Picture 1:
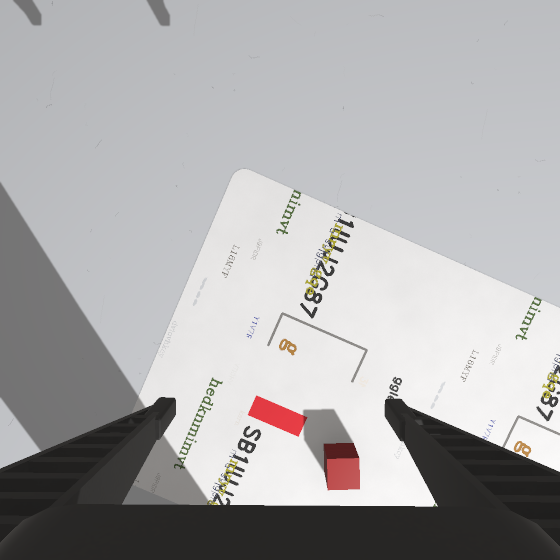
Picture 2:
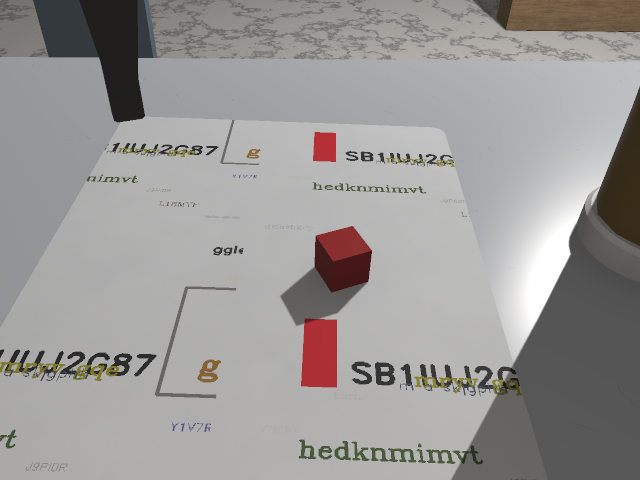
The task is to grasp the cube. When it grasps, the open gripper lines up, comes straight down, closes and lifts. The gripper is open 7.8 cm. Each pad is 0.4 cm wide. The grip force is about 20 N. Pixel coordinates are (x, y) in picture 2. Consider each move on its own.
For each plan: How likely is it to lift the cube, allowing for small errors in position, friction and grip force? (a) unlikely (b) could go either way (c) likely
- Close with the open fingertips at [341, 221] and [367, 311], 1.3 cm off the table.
c
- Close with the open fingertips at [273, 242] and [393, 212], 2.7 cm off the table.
a
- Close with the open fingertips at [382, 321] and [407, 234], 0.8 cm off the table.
a
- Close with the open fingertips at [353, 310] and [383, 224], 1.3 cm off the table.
a
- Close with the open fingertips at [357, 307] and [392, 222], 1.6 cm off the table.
a
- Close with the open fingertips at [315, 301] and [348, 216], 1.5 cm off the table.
b
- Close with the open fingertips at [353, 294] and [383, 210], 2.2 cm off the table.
a
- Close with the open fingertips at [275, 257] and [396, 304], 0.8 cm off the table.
a
